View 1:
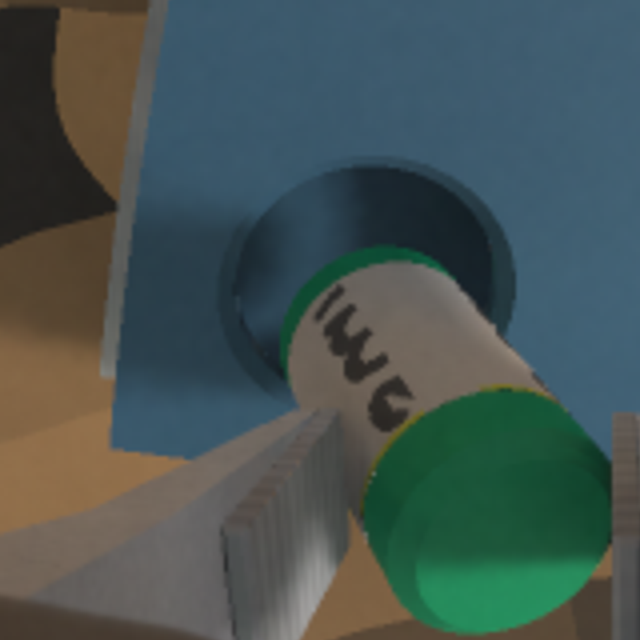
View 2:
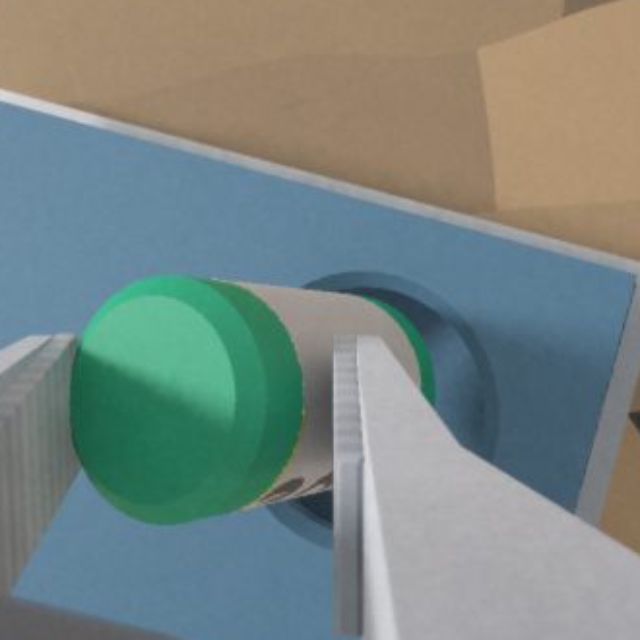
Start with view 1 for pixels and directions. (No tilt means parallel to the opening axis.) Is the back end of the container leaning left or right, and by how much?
Right, 12°
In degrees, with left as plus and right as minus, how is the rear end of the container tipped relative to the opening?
-12°
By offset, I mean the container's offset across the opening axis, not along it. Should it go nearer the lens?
Yes
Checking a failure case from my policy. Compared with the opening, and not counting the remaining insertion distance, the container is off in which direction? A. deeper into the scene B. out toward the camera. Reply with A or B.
A
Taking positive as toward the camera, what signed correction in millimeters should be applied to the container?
+3.0 mm
